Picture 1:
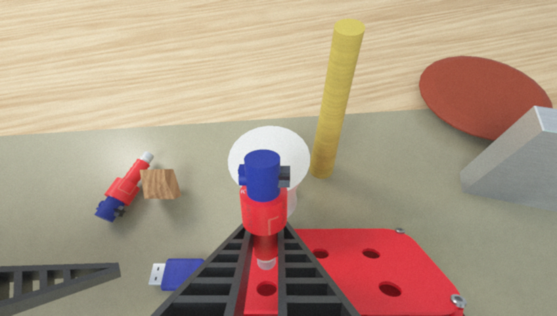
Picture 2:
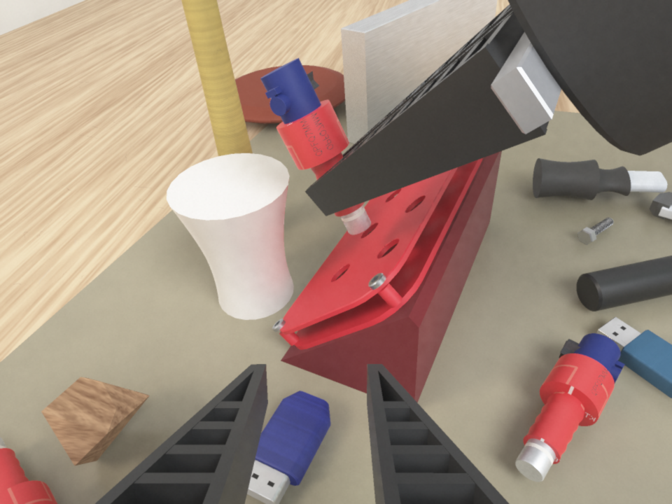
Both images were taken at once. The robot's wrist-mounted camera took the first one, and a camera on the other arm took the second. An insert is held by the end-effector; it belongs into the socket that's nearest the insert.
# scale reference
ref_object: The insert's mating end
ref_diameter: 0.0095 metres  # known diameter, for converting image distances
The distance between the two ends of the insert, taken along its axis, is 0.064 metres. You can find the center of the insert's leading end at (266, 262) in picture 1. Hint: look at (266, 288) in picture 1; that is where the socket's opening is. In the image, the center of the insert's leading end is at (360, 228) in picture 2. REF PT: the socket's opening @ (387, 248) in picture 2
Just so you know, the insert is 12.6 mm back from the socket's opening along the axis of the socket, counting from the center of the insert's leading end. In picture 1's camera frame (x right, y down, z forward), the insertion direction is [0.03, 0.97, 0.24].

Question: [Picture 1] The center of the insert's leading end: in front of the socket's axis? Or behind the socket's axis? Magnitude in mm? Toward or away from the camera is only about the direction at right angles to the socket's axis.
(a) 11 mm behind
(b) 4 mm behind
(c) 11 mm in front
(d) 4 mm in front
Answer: b
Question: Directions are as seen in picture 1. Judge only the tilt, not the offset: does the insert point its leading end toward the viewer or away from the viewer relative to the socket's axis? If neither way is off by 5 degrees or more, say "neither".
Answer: Away
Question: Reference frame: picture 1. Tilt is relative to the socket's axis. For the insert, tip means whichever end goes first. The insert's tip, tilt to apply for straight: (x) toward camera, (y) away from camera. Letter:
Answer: x
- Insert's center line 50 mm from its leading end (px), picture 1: (263, 185)
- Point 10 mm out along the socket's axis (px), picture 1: (266, 271)
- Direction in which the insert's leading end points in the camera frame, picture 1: [0.01, 0.85, 0.53]
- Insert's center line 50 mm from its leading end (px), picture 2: (298, 106)
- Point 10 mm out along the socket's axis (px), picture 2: (370, 229)
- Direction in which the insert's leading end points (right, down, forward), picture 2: [0.44, 0.81, 0.40]
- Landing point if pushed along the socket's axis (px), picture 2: (381, 251)
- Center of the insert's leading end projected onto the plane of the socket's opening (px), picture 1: (267, 282)
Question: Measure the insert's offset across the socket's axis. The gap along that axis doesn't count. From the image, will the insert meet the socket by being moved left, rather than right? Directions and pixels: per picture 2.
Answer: No
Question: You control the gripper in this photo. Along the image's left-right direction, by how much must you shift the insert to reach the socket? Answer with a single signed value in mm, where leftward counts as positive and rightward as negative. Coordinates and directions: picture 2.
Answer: -3 mm
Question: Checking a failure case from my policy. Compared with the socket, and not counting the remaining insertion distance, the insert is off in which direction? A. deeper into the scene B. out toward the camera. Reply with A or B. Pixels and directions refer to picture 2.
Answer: A
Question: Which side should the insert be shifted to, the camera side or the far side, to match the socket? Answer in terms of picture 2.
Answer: The camera side, 3 mm.
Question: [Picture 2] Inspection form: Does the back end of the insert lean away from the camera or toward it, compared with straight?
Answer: The back end leans 11° toward the camera.
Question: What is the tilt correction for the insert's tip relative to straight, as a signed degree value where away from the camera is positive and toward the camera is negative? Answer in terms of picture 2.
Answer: -11°
